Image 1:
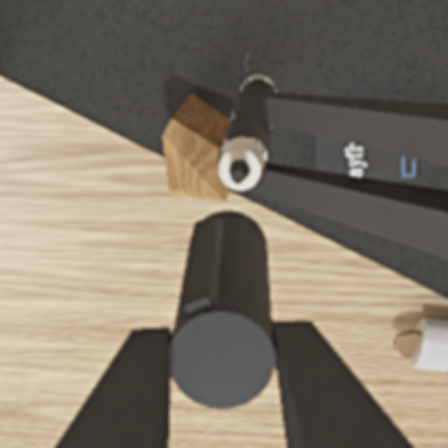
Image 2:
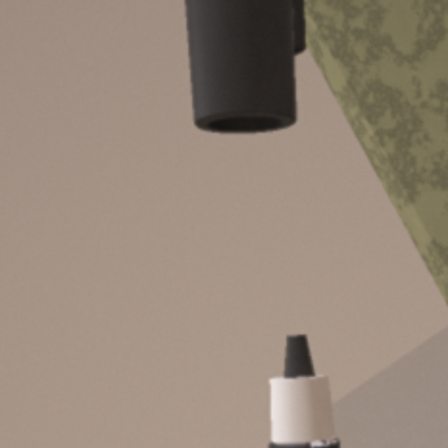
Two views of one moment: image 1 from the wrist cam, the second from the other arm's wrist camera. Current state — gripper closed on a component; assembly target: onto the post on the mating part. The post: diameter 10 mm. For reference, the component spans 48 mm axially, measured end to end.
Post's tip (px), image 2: [296, 335]
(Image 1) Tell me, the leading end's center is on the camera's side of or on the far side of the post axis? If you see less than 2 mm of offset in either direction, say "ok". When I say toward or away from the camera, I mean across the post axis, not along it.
Far side
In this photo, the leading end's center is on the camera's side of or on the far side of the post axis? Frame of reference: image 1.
Far side
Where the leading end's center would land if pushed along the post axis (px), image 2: [262, 337]
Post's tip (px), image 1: [237, 177]
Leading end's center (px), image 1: [228, 247]
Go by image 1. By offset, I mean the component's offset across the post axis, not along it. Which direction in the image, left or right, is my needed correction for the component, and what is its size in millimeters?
Left, 1.3 mm
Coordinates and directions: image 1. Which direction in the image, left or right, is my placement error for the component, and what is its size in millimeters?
Right, 1.3 mm
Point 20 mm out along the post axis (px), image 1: [231, 204]
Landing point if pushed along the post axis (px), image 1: [238, 201]
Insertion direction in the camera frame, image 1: [0.10, -0.41, 0.91]
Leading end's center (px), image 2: [245, 124]
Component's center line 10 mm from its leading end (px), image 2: [241, 45]
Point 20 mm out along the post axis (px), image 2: [286, 195]
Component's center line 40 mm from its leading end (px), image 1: [222, 336]
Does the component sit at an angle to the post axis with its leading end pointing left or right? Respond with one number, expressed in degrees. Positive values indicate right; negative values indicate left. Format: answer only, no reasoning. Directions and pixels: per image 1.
-3
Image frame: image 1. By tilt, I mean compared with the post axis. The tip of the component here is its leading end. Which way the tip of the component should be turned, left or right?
It should be turned to the right.
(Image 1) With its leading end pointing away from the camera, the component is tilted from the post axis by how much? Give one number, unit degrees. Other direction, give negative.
1
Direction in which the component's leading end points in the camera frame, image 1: [0.05, -0.40, 0.92]
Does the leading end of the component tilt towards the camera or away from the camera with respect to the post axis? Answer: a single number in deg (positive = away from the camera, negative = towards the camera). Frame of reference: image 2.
3
